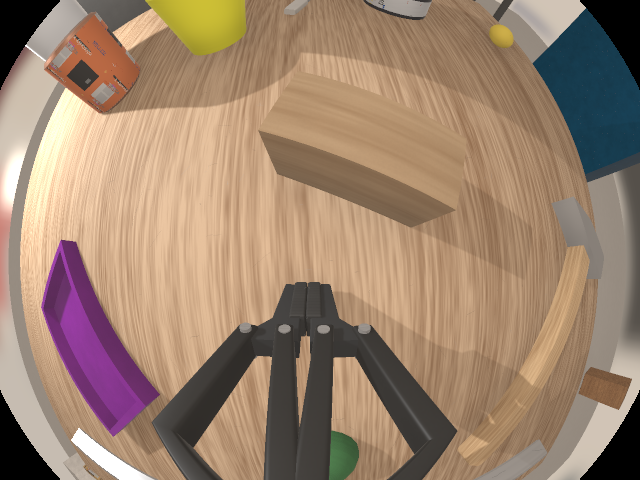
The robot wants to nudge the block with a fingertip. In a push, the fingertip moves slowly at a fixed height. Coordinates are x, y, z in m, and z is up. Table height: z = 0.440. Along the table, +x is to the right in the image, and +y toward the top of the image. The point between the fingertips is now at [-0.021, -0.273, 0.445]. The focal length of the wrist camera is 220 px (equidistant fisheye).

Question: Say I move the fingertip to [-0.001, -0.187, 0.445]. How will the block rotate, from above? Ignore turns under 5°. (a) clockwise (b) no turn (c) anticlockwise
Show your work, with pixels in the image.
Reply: The push goes from [308, 291] to [342, 144].
In the image, it goes mostly up.
The center of mass is at [363, 152]. Projected to the push's height, it's at [357, 168].
The push's line passes left of the center of mass.
Pushing up, left of the center of mass, turns it clockwise.
Answer: a

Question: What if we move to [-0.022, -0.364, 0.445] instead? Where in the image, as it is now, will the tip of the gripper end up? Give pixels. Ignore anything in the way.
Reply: [308, 424]
